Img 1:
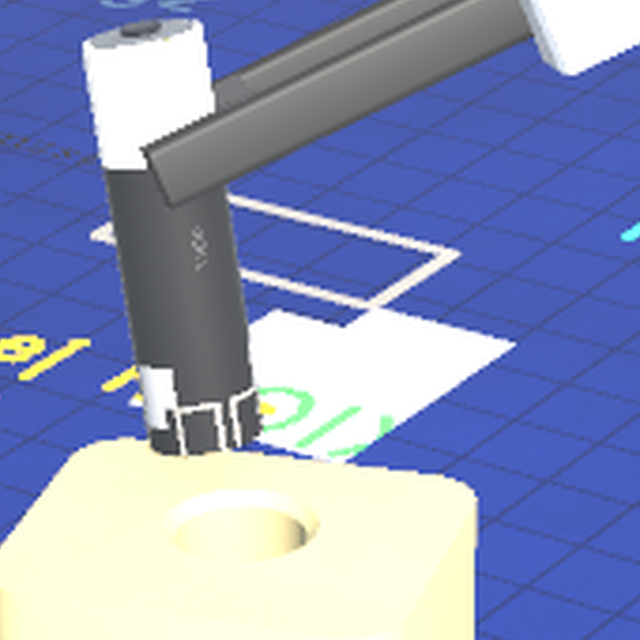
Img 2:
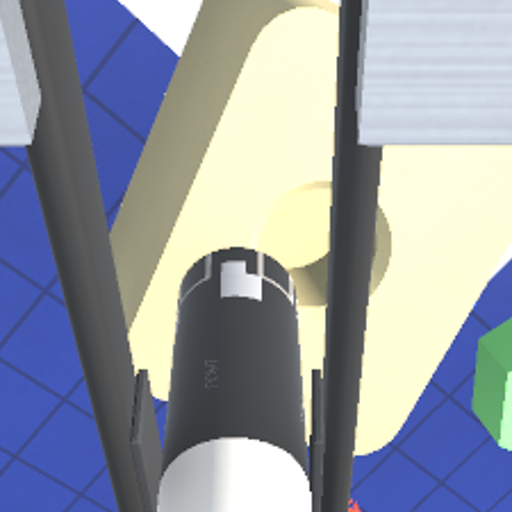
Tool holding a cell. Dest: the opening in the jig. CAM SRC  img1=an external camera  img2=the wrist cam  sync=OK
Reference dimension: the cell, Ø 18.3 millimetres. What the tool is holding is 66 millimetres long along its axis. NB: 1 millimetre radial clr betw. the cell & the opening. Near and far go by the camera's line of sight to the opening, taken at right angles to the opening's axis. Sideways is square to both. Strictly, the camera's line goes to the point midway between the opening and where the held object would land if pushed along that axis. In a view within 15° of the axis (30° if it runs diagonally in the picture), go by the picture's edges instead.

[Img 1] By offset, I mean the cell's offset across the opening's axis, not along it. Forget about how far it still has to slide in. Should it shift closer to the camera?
Yes
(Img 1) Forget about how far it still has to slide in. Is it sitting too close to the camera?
No
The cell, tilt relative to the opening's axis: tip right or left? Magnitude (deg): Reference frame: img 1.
right, 8°
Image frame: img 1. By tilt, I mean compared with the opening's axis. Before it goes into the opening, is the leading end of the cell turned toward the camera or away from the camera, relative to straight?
toward
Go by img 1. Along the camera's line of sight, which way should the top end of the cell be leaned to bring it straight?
Toward the camera
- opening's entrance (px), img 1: [240, 525]
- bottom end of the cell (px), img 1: [207, 439]
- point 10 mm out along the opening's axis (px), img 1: [239, 467]
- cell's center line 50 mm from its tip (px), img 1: [156, 129]
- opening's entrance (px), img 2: [320, 254]
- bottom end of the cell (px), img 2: [237, 299]
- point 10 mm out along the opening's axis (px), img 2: [336, 278]
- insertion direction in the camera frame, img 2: [-0.23, -0.57, 0.79]
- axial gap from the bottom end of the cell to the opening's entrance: 7.6 mm
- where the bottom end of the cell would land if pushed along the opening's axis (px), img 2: [228, 279]
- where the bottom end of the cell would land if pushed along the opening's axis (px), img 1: [208, 482]
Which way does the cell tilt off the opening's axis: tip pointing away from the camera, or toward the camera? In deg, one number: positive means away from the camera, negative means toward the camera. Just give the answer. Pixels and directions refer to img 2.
0
